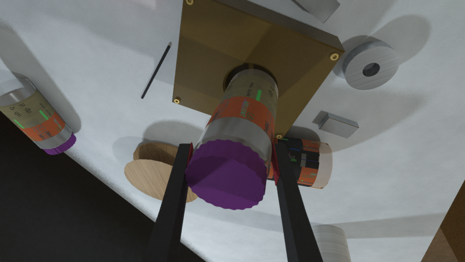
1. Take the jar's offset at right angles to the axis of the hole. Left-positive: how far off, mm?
-3.5 mm
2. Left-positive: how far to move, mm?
3.5 mm
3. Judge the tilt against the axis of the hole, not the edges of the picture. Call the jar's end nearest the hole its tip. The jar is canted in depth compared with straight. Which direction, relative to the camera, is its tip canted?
Away from the camera
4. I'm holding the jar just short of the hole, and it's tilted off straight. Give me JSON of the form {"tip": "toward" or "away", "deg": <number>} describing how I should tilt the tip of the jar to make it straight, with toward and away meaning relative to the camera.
{"tip": "toward", "deg": 5}
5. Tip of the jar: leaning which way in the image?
Right
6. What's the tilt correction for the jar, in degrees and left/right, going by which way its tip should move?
3° left
